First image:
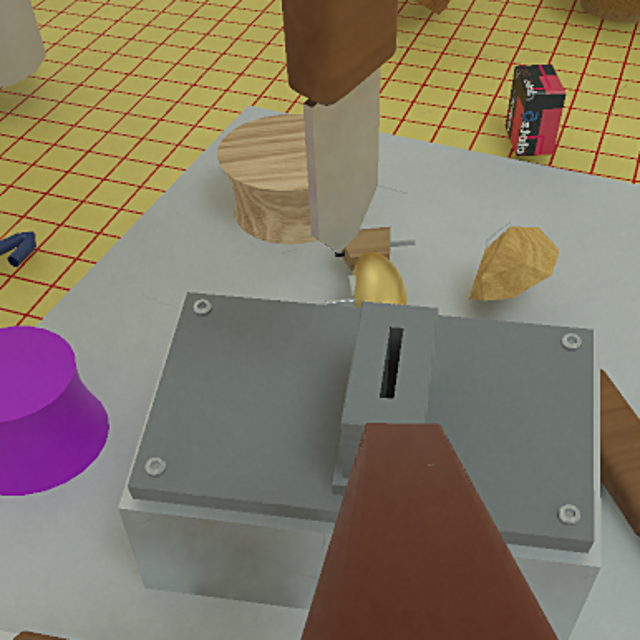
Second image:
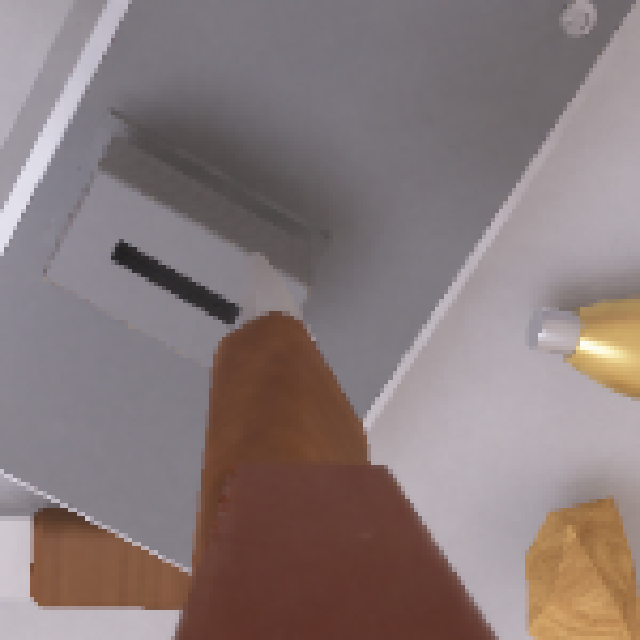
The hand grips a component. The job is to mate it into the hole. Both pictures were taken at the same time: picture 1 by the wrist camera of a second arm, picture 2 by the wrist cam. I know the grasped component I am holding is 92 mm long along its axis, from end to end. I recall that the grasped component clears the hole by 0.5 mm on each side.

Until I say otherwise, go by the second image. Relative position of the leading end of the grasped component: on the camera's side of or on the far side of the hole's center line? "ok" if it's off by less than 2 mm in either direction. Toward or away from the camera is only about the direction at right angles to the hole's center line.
camera's side
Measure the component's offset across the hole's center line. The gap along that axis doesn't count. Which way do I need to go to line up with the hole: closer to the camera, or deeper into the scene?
Deeper into the scene.
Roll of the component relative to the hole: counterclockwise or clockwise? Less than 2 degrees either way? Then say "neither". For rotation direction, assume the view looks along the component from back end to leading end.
clockwise
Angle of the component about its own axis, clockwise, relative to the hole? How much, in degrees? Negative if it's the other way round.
30
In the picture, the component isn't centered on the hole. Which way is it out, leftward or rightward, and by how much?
Rightward, 14.1 mm
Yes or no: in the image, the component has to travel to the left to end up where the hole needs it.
Yes
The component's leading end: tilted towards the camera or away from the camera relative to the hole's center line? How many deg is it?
0 degrees
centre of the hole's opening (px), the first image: (391, 362)
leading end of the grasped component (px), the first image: (345, 243)
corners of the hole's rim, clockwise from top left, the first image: (390, 326), (403, 328), (393, 399), (379, 397)
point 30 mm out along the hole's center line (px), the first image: (398, 253)
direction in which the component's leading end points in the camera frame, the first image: [0.04, 0.49, 0.87]
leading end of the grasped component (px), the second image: (288, 298)
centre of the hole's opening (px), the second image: (176, 283)
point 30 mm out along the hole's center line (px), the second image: (161, 355)
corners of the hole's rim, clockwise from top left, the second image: (119, 239), (242, 308), (231, 327), (109, 258)
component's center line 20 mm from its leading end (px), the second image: (289, 351)
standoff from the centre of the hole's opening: 20.8 mm
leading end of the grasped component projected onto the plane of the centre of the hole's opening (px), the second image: (288, 252)
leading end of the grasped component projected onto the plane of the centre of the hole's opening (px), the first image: (347, 317)
